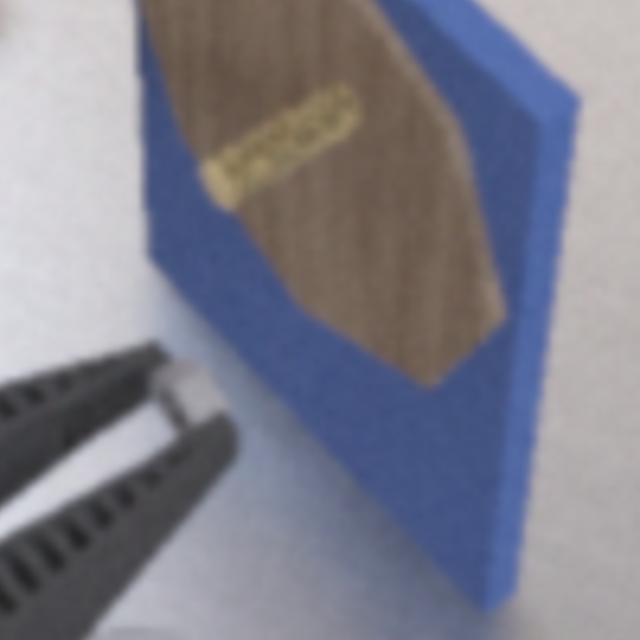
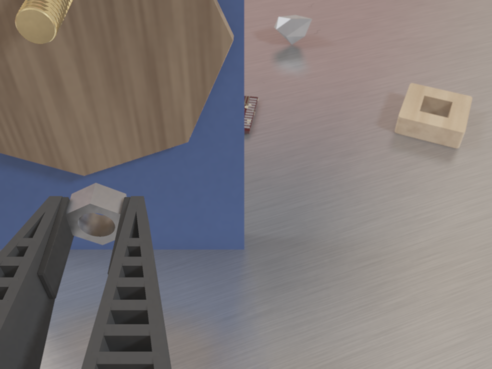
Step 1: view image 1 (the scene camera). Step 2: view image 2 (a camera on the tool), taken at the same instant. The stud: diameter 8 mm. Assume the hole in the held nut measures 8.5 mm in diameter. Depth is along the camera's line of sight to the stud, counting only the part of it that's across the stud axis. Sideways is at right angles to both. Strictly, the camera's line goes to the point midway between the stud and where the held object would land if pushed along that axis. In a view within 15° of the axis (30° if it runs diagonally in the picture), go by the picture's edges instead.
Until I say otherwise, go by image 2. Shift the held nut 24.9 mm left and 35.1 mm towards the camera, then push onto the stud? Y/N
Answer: Yes. It's already straight, so go ahead.
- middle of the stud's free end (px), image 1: (216,186)
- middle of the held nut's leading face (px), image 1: (207,392)
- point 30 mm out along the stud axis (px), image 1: (60,284)
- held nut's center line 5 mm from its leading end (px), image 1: (183,407)
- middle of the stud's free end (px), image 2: (35,27)
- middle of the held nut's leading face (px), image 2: (102,203)
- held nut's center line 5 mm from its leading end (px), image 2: (98,219)
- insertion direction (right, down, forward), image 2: [0.00, -0.71, 0.70]
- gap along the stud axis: 7.2 mm
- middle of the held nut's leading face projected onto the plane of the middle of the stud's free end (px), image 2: (107,182)
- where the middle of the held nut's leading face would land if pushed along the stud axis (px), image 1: (241,369)
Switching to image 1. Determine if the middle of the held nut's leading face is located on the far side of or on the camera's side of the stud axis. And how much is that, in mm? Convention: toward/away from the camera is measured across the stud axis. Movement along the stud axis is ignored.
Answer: 33.8 mm to the far side
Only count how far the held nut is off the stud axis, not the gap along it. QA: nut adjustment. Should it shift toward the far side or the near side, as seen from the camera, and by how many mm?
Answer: Near side, 33.8 mm
